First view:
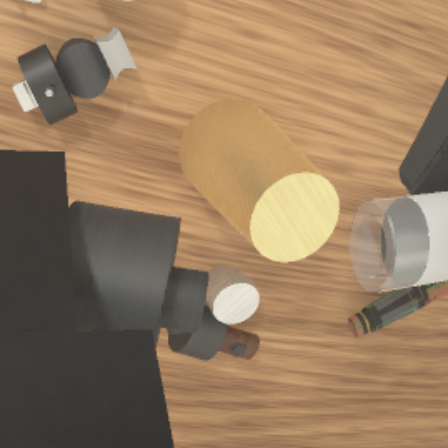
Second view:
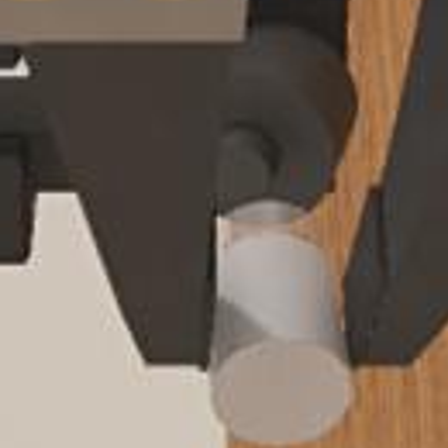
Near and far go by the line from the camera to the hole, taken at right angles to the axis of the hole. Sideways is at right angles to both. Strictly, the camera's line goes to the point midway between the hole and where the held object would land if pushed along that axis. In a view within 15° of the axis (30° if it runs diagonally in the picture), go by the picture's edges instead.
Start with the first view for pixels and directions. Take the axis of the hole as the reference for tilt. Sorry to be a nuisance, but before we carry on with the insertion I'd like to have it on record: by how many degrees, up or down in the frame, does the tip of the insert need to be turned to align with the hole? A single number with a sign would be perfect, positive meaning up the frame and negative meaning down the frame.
+12°
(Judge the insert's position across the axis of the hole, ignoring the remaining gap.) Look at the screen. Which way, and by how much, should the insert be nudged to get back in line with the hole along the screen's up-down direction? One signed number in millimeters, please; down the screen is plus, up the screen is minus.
-7.1 mm
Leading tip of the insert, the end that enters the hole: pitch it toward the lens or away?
Away
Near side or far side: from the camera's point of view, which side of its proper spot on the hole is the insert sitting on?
Far side
